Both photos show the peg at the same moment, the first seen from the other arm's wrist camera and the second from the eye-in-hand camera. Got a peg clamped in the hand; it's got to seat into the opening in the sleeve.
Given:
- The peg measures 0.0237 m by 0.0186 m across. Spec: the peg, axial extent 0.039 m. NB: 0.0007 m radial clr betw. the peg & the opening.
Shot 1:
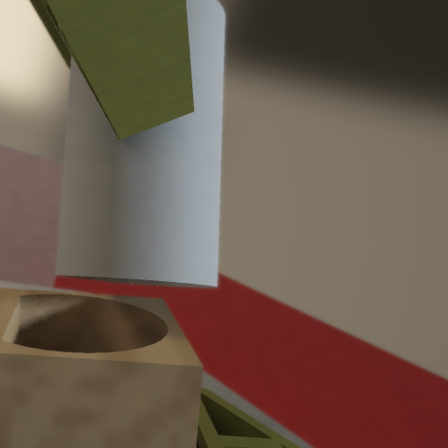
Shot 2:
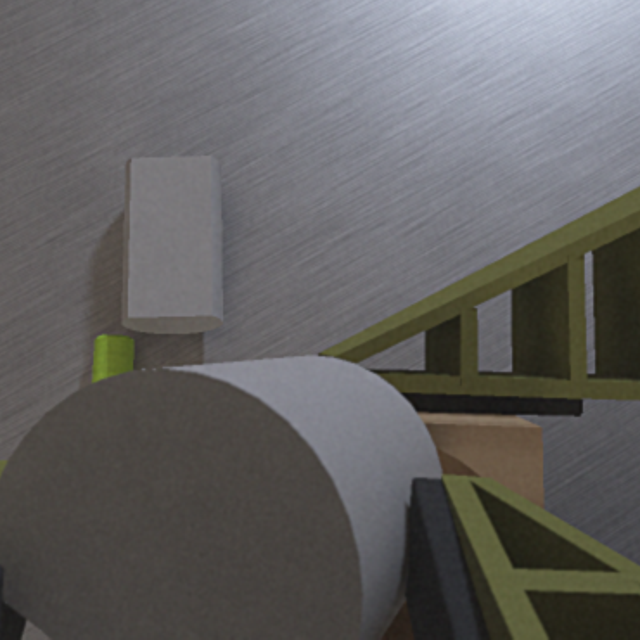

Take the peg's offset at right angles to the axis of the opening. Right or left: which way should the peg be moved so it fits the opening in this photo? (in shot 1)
left
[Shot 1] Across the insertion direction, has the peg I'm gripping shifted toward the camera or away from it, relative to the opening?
It has shifted away from the camera.
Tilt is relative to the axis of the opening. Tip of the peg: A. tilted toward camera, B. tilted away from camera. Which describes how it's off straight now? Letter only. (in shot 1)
A
